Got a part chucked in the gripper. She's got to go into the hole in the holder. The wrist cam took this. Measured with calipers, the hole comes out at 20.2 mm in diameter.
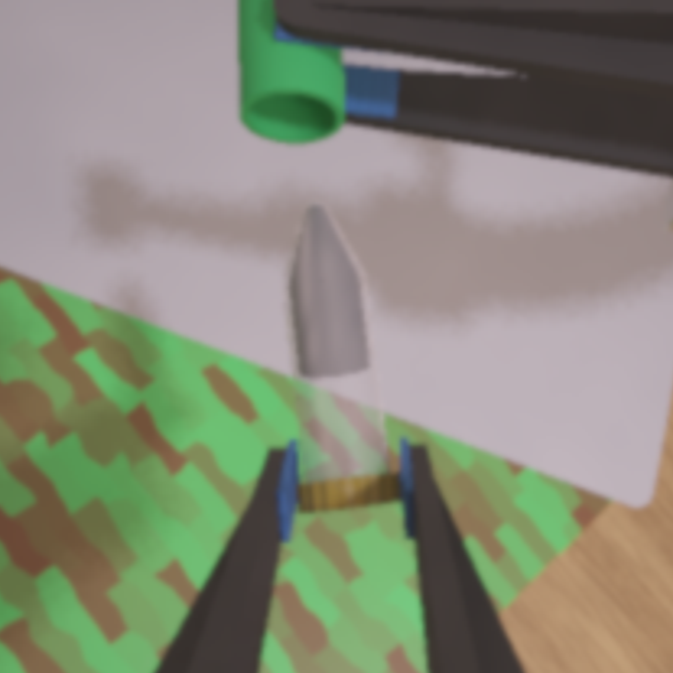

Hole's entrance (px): (292, 118)
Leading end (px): (314, 205)
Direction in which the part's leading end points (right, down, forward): [-0.12, -0.99, 0.04]
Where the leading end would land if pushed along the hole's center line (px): (313, 132)
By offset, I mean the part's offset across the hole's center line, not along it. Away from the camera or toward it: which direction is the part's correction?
Toward the camera.
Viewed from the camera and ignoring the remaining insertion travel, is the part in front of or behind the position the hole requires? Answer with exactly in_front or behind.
behind
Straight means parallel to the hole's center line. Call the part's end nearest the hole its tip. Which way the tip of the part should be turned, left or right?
It should be turned to the right.
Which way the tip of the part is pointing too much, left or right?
It points too much to the left.
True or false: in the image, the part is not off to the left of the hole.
True
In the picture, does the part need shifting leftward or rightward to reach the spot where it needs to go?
It needs shifting leftward.
